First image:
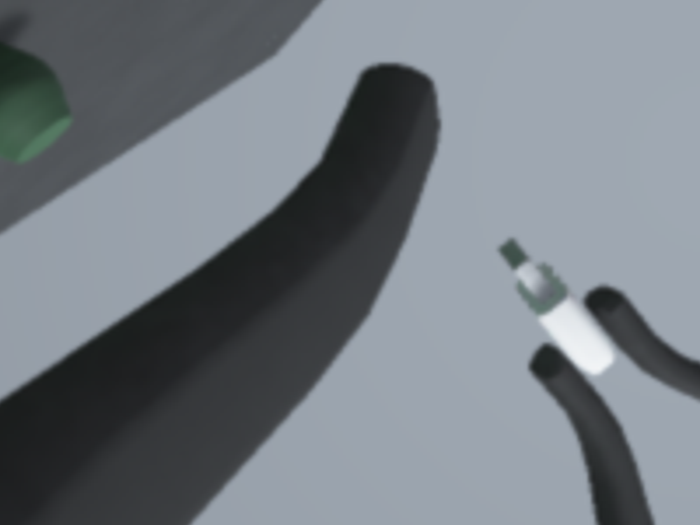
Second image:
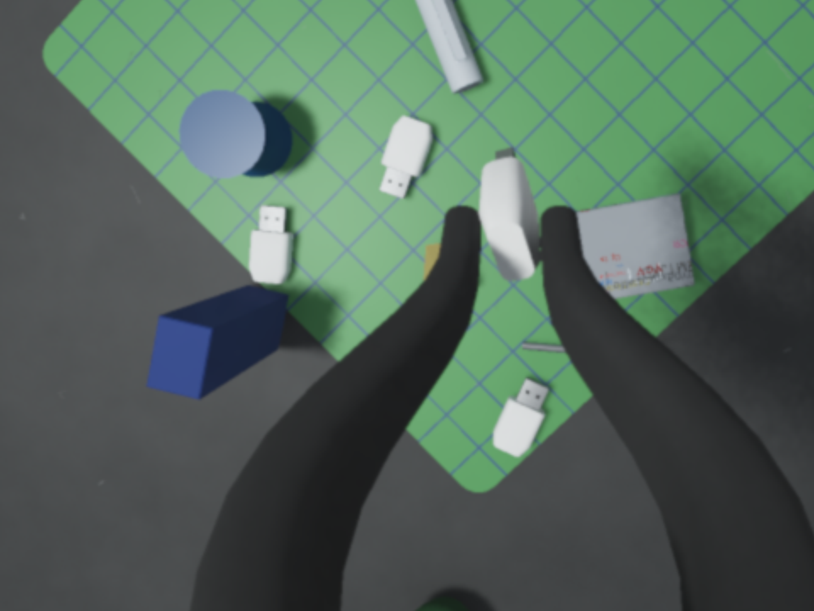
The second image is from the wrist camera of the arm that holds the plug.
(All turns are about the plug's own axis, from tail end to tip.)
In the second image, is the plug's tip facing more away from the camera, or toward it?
away
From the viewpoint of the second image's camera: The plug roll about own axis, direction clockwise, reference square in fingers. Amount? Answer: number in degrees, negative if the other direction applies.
-16
